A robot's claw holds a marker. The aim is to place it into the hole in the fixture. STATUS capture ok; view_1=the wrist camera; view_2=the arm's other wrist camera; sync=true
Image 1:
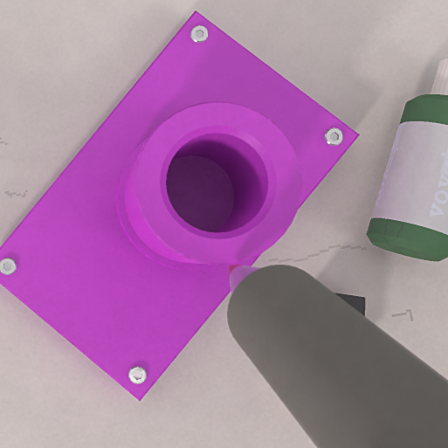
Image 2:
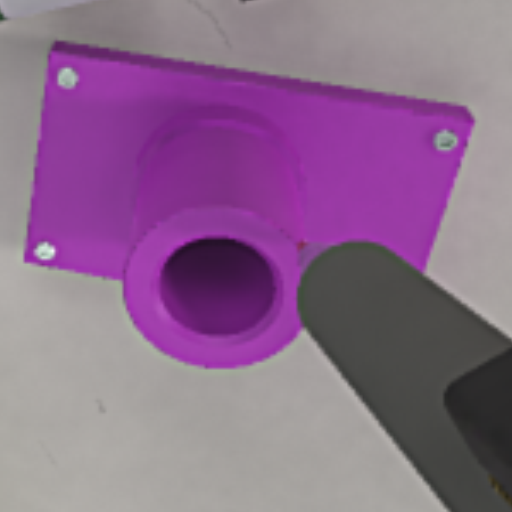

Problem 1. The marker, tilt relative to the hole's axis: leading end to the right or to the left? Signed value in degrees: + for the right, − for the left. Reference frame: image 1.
-5
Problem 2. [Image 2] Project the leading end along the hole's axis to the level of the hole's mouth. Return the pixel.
(301, 241)
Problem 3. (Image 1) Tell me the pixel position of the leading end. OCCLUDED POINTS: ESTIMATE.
(232, 268)
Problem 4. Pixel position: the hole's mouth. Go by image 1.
(217, 182)
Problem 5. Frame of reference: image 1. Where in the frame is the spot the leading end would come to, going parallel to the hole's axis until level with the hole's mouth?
(231, 268)
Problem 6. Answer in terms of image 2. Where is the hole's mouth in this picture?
(216, 291)
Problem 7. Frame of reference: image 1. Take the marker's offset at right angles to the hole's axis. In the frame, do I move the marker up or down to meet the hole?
up
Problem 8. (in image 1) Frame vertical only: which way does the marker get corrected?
Toward the top
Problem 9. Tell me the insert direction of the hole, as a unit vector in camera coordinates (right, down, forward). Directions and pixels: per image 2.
[0.18, -0.40, 0.90]
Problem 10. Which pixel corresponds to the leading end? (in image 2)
(302, 245)
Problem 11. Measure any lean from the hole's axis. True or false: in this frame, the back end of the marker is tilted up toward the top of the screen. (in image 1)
False
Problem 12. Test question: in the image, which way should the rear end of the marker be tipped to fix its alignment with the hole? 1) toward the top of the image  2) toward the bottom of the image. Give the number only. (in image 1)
1
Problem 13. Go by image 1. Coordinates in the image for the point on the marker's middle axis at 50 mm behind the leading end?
(322, 358)
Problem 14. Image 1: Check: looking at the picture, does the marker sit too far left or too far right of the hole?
Too far right
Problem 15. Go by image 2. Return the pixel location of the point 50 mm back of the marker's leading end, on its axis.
(409, 350)
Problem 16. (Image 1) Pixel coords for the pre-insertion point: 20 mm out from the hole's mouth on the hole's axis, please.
(235, 172)
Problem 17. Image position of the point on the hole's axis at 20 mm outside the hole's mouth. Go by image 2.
(215, 350)
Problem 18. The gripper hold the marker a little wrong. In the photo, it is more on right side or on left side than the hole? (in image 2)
Right side
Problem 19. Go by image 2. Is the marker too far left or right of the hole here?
right
